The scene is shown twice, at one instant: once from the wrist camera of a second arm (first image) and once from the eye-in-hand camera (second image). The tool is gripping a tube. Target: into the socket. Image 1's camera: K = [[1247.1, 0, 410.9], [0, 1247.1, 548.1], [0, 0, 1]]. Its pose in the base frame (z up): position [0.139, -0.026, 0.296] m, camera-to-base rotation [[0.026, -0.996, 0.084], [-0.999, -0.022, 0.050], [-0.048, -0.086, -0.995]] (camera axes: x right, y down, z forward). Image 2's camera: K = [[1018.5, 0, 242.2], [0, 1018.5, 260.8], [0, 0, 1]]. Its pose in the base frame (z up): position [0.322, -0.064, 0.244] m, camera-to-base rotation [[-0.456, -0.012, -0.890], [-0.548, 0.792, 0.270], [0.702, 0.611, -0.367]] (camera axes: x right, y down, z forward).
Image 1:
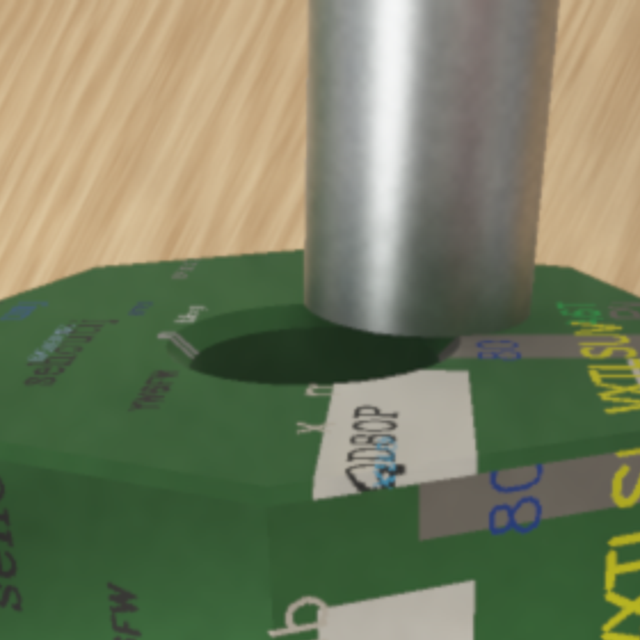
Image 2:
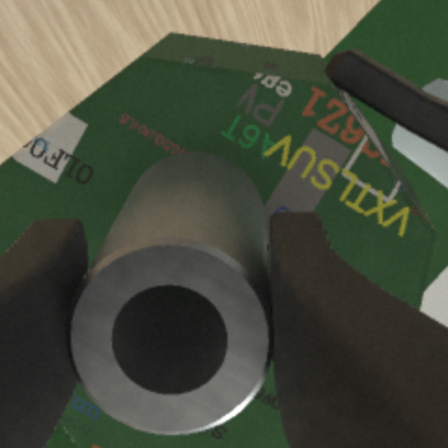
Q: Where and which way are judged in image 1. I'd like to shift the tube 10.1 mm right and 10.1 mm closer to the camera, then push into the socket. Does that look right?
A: Not yet. That move goes the wrong way. Swing the tube's tail end 3 deg left, pivoting on its tip. Shift the tube 10.1 mm left and 10.1 mm closer to the camera. Then guide it straight in.
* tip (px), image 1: (417, 303)
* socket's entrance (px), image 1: (314, 340)
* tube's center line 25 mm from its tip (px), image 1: (431, 39)
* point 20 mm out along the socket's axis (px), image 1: (306, 117)
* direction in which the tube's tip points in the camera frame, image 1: [-0.05, 0.90, 0.44]
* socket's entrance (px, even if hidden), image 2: (220, 296)
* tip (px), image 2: (195, 219)
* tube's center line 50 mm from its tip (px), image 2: (175, 312)
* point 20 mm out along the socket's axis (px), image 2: (213, 339)
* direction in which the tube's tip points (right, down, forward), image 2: [0.00, -0.26, 0.97]
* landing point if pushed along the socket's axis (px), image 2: (195, 218)
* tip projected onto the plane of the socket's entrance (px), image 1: (417, 311)
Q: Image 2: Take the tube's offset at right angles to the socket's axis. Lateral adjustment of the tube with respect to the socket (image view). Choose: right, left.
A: Right
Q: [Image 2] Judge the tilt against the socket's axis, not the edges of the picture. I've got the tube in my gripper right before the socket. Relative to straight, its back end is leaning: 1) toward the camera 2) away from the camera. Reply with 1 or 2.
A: 1
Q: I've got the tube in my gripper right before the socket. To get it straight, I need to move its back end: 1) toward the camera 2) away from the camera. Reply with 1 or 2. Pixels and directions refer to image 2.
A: 2
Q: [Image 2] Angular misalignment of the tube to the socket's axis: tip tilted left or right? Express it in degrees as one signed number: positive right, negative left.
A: -2
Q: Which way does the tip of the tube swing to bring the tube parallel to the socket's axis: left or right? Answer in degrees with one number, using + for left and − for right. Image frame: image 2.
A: -2
